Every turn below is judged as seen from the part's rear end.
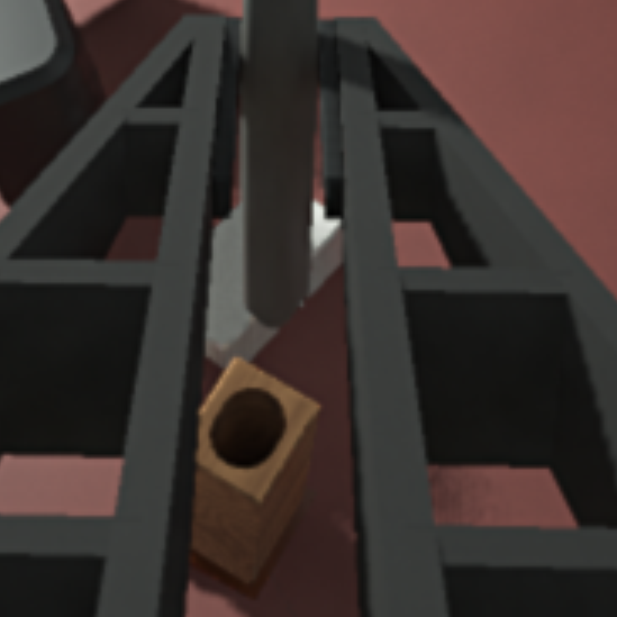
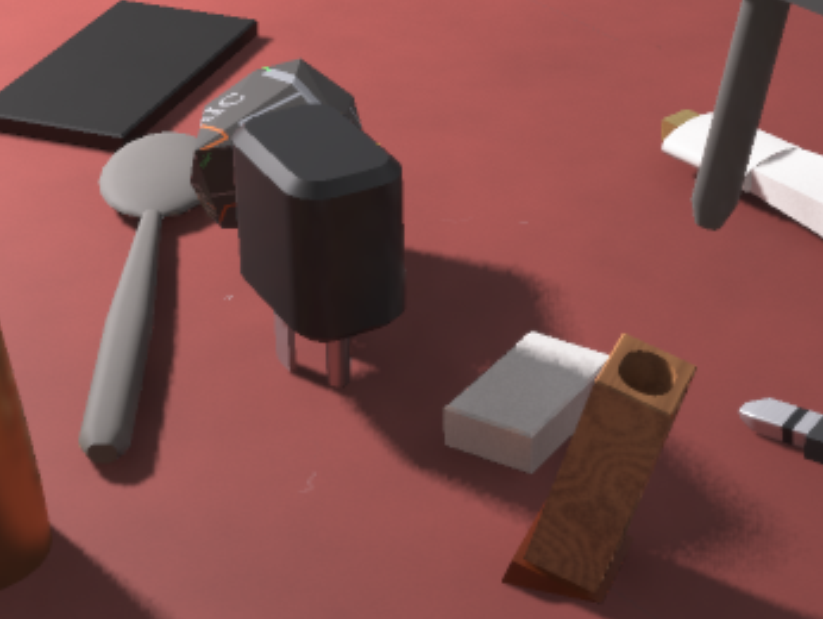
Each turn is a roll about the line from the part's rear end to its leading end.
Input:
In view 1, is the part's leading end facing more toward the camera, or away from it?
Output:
Away
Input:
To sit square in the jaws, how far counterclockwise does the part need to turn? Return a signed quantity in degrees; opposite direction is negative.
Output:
31
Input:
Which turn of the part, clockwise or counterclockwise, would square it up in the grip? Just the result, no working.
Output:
Counterclockwise
